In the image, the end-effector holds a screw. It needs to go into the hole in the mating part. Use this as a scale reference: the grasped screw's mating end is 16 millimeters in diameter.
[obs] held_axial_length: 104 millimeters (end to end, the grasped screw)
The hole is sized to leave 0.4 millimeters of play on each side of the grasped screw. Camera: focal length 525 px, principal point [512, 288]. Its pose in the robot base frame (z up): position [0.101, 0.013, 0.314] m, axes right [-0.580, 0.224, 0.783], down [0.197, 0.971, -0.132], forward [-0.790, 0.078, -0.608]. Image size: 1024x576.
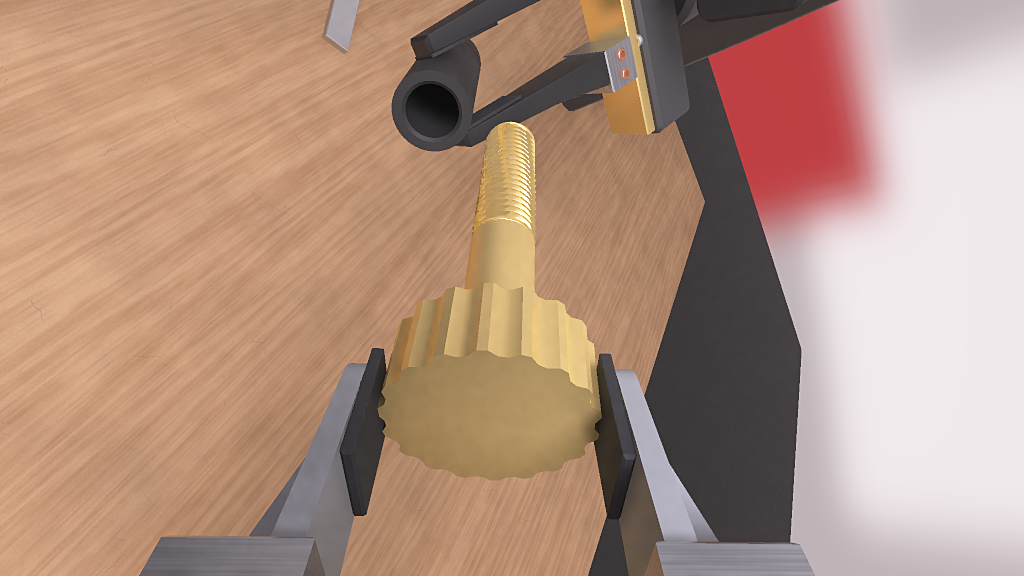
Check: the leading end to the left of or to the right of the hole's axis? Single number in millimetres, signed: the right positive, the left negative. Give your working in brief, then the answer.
Leading end at [510, 144], hole at [431, 112]
Gap along the axis ≈ 3.4 mm
Pushed straight in, it lands at [510, 140]
Its miss has a component of 82.3 px to the right
Scale that way ≈ 3.16 px/mm
Offset = 82.3 / 3.16 = 26.0 mm
Answer: 26.0
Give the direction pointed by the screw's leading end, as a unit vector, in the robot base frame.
[-0.74, -0.58, -0.34]
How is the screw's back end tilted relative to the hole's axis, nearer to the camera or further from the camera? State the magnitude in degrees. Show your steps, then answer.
If it were straight, the screw would be seen about 19° from end-on
It's seen about 27° from end-on
Its back end leans 27 - 19 = 8° further from the camera, so its leading end points nearer to the camera
Answer: further, 8°
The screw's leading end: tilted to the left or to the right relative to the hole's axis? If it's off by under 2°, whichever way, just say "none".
none
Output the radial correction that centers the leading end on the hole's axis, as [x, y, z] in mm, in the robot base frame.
[17.1, -13.1, -15.1]
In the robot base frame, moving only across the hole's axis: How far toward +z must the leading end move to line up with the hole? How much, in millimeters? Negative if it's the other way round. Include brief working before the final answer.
Move to the right ≈ -26.0 mm, along [-0.63, 0.39, 0.67]
Move further from the camera ≈ -3.8 mm, along [-0.15, 0.79, -0.60]
z: -26.0 × 0.67 + -3.8 × -0.6 = -15.1 mm
Answer: -15.1
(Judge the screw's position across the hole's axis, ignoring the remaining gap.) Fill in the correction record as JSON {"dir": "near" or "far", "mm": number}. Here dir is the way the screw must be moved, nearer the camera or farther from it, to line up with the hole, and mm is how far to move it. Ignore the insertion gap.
{"dir": "near", "mm": 3.8}
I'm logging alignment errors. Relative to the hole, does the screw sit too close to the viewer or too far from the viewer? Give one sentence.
It sits too far from the viewer.
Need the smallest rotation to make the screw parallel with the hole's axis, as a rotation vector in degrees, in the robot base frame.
[5, -4, -5]
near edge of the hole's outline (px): [435, 85]
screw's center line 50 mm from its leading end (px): [503, 237]
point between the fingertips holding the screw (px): [491, 381]
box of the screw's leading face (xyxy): [487, 122, 533, 164]
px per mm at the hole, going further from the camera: 3.2
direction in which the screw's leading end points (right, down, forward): [0.03, -0.67, 0.74]
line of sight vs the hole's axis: 17°
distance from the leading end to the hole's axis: 26.3 mm
